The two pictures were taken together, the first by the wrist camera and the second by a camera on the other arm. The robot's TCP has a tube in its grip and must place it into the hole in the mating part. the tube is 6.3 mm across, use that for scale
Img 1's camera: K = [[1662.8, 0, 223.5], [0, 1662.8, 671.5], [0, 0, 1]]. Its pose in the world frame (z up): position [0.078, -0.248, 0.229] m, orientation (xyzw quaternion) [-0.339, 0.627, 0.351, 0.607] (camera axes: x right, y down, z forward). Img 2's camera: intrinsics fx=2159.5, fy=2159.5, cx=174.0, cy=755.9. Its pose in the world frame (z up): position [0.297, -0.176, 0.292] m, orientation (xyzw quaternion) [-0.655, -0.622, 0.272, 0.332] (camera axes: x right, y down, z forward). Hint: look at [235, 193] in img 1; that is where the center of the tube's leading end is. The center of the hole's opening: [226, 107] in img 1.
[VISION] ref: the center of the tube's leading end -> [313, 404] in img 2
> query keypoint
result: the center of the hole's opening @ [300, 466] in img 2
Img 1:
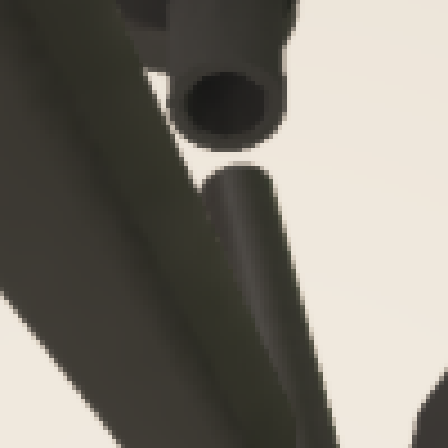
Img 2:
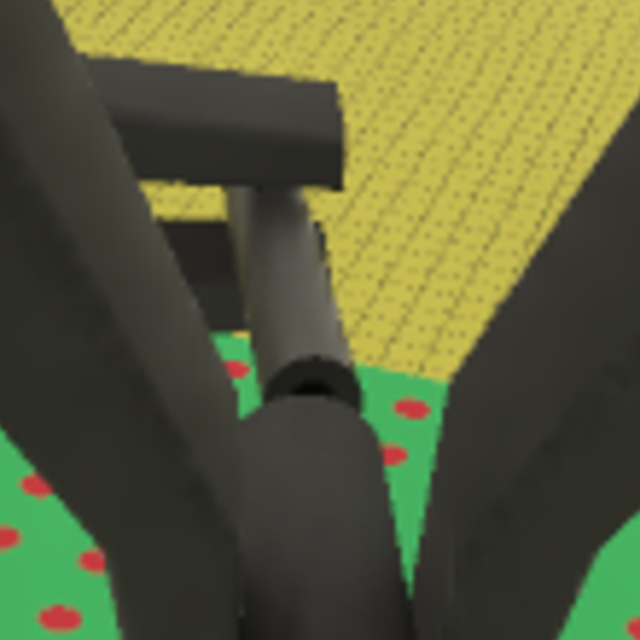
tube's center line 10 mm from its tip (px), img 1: [257, 286]
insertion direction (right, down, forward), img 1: [0.00, -0.88, 0.48]
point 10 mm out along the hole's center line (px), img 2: [288, 377]
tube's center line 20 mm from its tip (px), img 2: [287, 294]
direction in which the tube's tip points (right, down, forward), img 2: [0.04, 0.52, -0.85]
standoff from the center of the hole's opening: 8.1 mm
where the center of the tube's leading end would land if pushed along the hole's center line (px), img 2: [323, 477]
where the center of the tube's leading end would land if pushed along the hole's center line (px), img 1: [235, 121]
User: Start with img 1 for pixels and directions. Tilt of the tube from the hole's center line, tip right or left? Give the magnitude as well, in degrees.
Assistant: 10° left
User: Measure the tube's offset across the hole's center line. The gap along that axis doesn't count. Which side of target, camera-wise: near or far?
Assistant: Far.
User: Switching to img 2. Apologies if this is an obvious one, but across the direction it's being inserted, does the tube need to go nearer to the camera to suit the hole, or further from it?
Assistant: nearer
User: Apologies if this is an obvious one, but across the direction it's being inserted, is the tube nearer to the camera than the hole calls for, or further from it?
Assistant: further
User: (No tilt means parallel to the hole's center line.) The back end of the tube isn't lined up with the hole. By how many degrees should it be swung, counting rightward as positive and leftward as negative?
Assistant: +2°
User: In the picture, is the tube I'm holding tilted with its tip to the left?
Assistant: No
